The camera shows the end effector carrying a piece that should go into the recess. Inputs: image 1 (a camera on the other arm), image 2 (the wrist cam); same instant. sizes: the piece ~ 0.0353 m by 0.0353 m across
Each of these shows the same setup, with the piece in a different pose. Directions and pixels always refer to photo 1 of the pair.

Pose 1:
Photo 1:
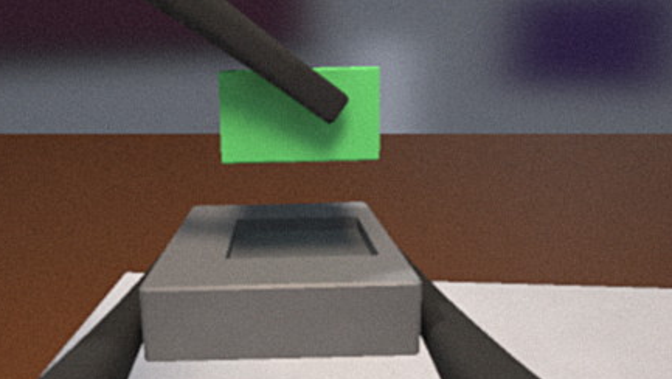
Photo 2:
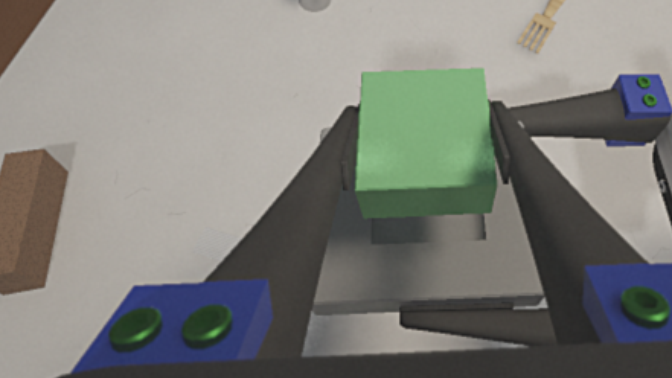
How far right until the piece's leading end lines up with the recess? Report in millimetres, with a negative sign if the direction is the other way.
0.0

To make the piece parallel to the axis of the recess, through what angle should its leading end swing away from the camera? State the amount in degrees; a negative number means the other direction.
0

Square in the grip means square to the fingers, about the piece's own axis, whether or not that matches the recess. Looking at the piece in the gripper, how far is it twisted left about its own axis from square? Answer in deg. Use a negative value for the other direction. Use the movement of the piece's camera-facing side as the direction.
0

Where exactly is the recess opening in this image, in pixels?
(299, 235)

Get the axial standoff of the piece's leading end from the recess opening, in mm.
22.2 mm

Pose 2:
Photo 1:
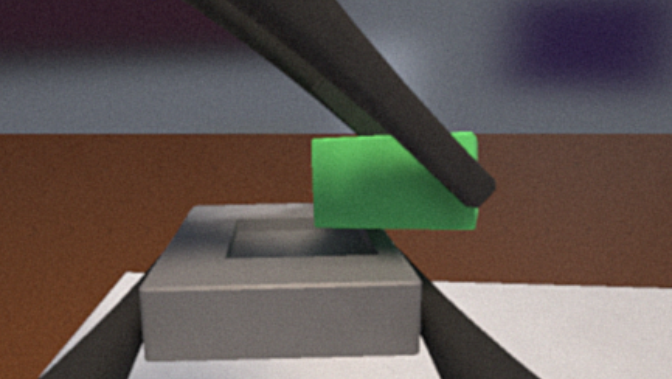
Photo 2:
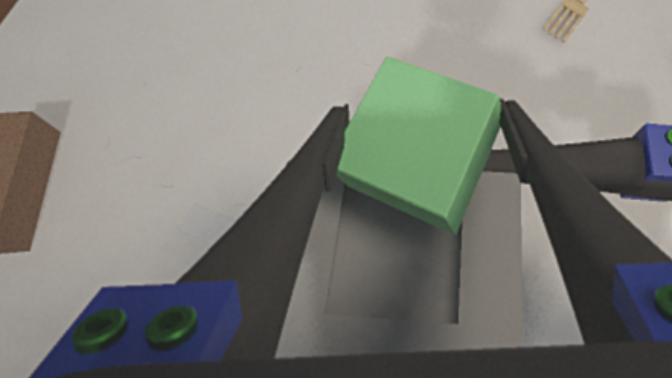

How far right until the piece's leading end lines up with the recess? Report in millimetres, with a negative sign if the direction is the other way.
-26.3

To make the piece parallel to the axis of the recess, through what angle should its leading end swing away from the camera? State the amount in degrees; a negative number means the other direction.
8

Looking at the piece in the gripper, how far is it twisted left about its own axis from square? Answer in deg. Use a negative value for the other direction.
27

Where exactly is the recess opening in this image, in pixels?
(299, 235)

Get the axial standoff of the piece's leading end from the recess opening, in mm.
5.1 mm

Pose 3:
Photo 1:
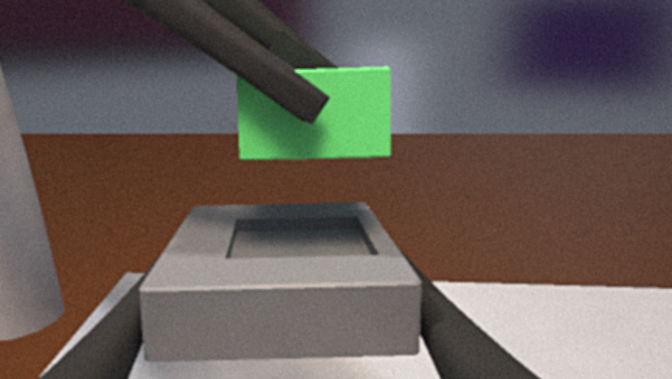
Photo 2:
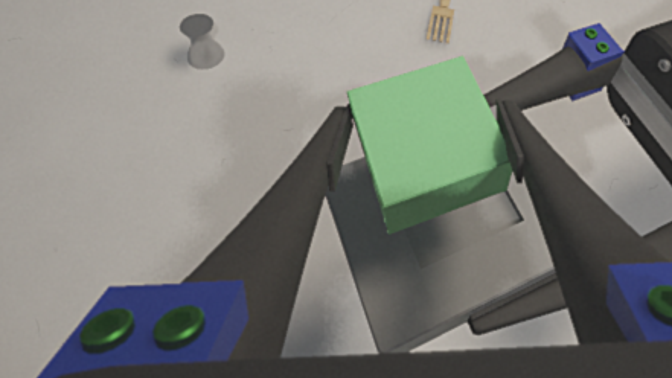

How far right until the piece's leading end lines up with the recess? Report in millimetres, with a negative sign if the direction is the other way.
-4.4

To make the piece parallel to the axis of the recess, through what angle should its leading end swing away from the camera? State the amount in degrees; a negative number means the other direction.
2

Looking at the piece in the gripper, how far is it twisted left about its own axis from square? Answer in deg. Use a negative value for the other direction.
-18

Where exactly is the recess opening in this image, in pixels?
(299, 235)

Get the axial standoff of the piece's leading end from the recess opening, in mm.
21.4 mm

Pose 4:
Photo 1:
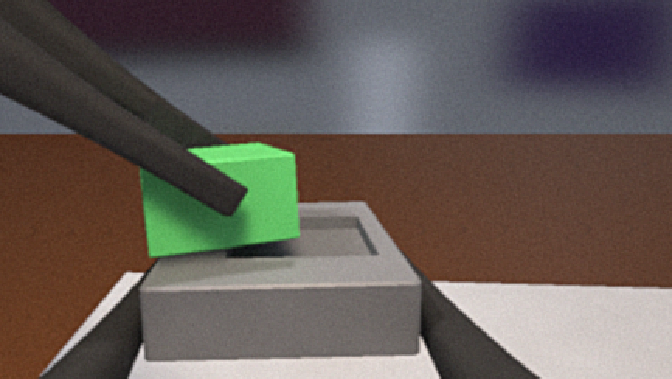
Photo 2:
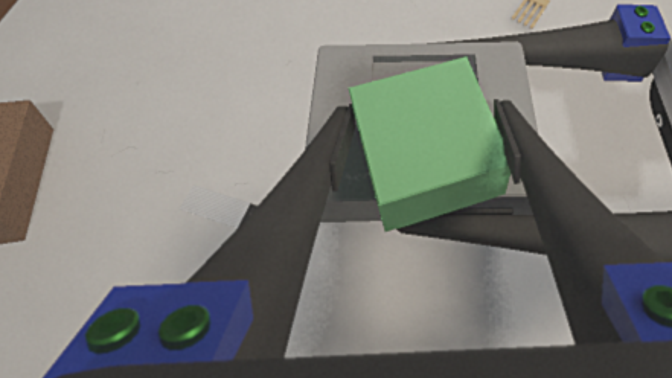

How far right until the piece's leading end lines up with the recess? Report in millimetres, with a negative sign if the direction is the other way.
22.0

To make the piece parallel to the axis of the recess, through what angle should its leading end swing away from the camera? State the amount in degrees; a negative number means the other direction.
2

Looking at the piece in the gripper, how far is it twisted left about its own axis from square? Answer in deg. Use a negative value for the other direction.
-15

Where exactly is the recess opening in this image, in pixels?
(299, 235)

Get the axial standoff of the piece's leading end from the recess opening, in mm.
1.6 mm

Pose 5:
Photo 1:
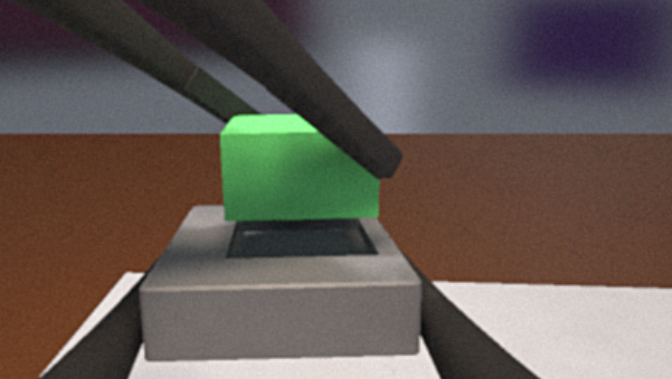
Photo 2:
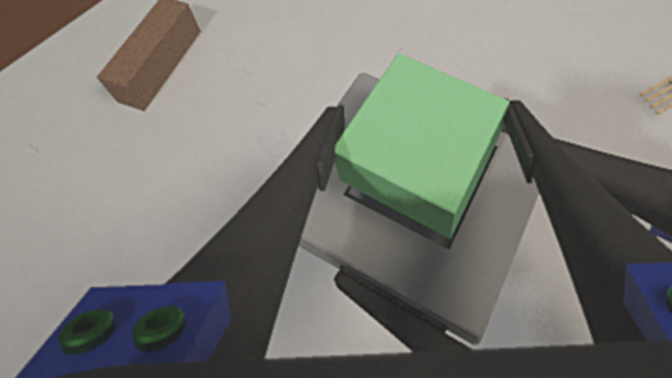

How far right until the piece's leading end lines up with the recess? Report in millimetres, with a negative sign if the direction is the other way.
0.0

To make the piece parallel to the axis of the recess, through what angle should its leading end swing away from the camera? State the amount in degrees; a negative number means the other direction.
-2

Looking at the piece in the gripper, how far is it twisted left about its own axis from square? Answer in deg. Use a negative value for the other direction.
29

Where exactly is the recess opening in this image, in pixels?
(299, 235)

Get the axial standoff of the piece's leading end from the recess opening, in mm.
9.5 mm

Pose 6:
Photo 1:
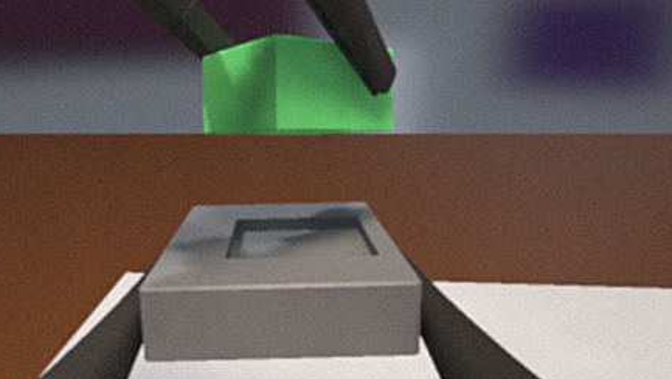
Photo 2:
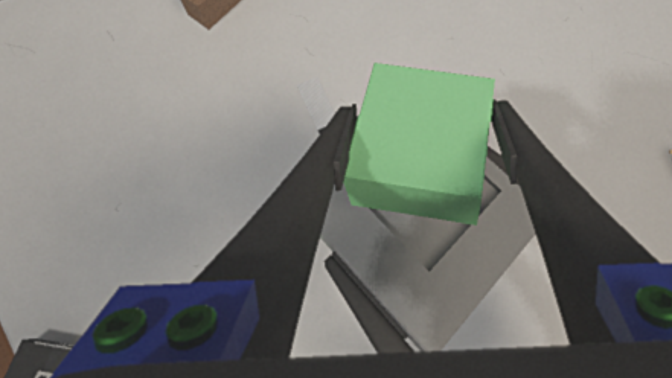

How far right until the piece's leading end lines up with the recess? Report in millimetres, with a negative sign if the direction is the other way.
0.5

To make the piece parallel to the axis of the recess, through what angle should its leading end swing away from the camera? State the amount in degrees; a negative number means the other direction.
7

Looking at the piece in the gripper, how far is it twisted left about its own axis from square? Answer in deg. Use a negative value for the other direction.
12

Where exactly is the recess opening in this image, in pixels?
(299, 235)

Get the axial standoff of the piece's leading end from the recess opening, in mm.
26.7 mm
